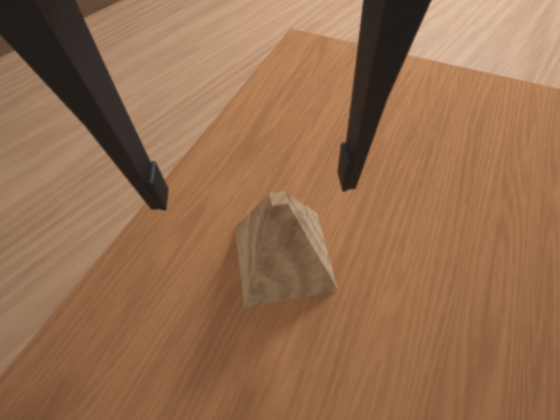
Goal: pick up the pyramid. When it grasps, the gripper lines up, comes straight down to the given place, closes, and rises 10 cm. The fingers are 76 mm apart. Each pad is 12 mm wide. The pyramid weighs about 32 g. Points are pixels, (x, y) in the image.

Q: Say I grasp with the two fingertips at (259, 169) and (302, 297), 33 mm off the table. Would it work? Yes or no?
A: Yes
